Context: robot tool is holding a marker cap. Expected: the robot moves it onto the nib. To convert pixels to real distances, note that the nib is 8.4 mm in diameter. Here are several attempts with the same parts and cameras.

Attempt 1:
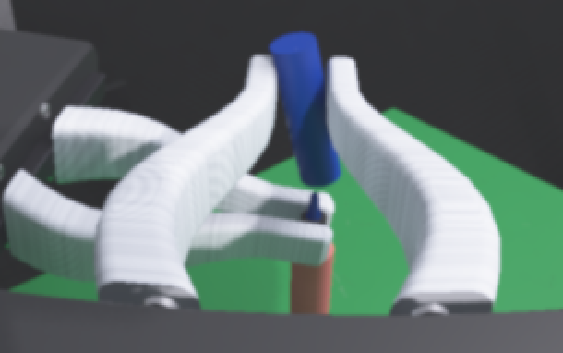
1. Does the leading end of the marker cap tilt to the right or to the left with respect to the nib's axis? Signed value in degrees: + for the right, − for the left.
12
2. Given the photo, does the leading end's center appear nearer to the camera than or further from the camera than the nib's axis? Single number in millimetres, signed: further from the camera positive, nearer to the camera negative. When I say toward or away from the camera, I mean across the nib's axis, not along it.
1
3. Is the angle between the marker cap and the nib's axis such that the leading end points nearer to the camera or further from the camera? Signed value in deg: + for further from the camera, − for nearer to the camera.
2
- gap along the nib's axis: 6 mm

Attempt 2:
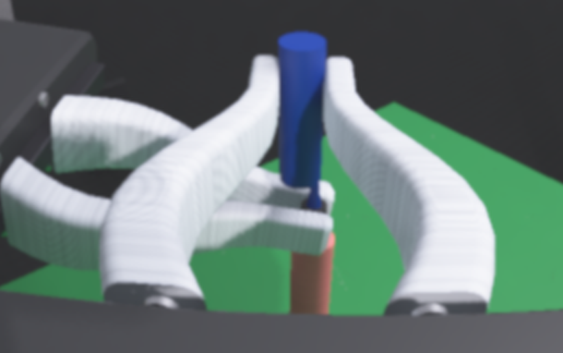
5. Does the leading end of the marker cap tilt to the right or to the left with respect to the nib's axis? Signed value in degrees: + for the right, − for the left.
1
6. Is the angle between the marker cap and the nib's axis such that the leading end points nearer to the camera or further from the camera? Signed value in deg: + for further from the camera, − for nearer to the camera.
0
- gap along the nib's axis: 2 mm

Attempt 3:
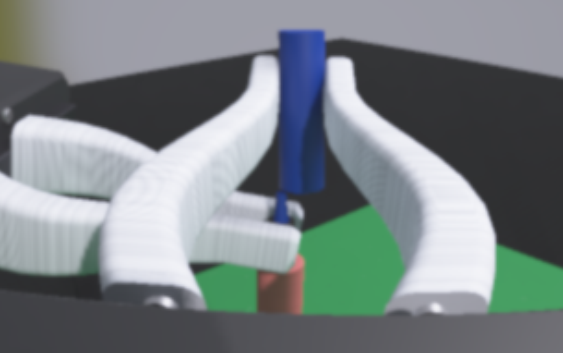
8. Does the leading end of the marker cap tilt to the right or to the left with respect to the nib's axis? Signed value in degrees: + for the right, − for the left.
2
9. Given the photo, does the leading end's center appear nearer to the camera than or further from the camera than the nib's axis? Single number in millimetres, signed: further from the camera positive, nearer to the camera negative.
3
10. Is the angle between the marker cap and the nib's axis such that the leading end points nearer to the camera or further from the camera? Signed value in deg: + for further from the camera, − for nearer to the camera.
-5
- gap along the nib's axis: 1 mm

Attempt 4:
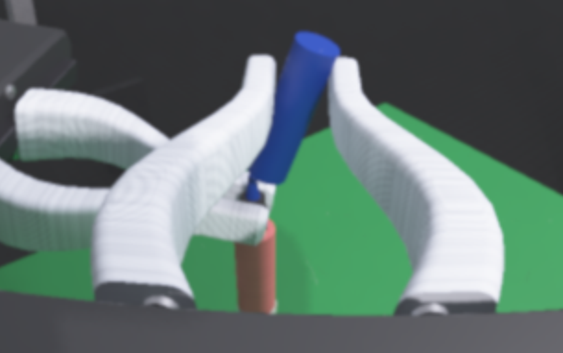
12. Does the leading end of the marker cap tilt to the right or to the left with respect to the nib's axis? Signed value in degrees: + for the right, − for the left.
-19
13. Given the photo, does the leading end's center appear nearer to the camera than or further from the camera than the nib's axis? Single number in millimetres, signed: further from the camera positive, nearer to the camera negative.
-7
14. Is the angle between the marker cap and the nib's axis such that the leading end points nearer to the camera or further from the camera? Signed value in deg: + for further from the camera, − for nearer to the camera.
1
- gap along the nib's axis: 5 mm

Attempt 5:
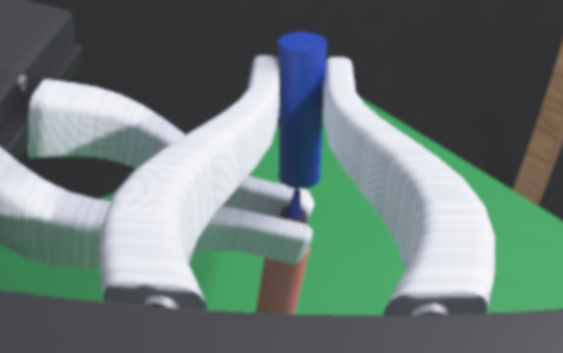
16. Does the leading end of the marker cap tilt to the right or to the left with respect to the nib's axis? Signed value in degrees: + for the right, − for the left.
7
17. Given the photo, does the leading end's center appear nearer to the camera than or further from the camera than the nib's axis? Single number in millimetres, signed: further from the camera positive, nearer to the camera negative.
2
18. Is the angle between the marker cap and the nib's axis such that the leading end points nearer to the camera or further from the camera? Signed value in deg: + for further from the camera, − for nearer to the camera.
-2
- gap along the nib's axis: 4 mm

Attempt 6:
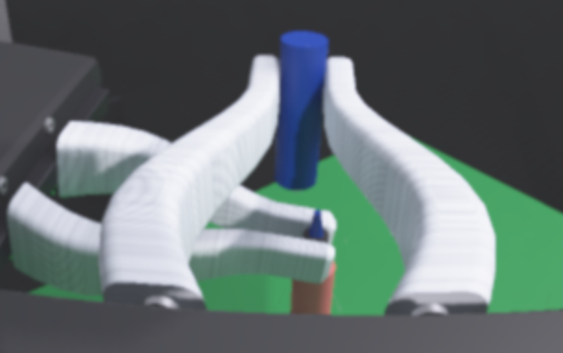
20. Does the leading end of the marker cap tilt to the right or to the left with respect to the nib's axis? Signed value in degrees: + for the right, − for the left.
-1
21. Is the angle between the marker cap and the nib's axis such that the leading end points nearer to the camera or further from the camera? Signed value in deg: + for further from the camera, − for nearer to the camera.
-2
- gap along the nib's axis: 11 mm

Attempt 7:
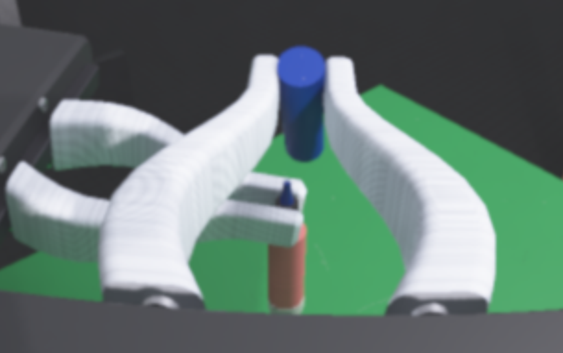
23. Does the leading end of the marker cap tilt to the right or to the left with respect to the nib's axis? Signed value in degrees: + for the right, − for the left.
3
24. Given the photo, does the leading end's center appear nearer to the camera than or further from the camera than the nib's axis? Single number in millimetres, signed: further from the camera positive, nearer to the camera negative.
0
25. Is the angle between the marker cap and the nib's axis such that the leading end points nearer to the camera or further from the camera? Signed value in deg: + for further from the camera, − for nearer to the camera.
26
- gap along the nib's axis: 14 mm
